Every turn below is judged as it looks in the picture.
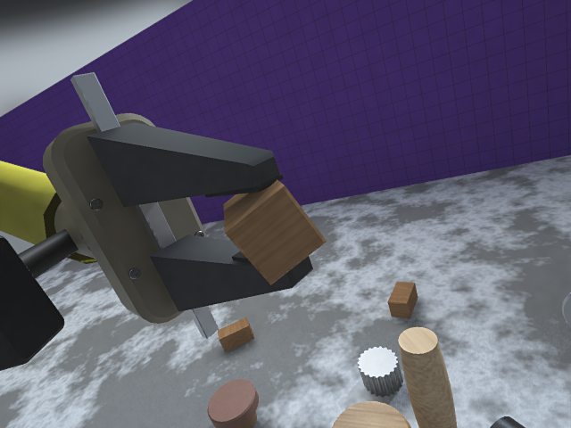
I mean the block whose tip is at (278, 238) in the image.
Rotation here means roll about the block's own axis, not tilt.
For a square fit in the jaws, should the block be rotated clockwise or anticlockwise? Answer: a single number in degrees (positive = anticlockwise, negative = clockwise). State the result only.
-18
